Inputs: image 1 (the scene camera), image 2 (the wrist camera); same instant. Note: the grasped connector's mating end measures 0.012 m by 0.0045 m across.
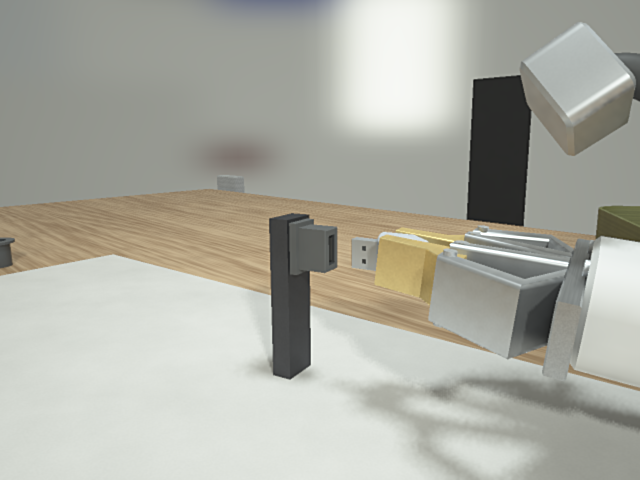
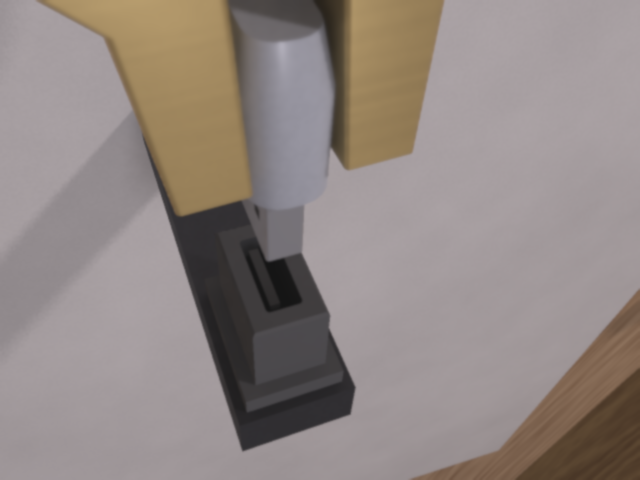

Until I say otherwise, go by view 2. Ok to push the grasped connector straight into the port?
Yes. It's lined up and straight, so push it straight in.
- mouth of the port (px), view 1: [331, 249]
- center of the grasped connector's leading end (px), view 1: [353, 252]
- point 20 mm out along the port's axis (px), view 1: [375, 254]
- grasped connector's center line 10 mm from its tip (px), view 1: [376, 254]
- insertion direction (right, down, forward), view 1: [-0.86, -0.09, 0.50]
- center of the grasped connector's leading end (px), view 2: [269, 221]
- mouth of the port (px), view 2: [270, 271]
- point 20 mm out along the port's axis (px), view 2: [268, 164]
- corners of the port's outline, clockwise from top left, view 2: [238, 241], [273, 232], [303, 302], [266, 313]
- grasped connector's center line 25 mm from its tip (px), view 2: [265, 48]
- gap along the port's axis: 1.0 cm
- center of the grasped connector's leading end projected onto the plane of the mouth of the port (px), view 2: [270, 271]
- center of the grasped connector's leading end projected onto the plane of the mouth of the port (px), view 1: [331, 249]
